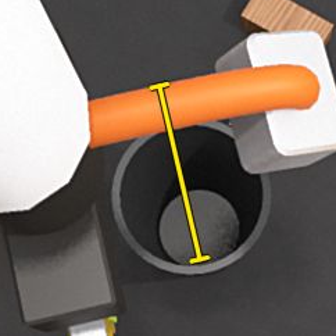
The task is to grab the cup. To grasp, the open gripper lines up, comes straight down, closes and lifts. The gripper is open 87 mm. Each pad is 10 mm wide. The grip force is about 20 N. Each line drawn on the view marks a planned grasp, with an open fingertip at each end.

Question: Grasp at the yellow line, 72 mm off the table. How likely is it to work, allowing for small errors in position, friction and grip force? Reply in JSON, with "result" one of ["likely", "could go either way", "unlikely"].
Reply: {"result": "unlikely"}
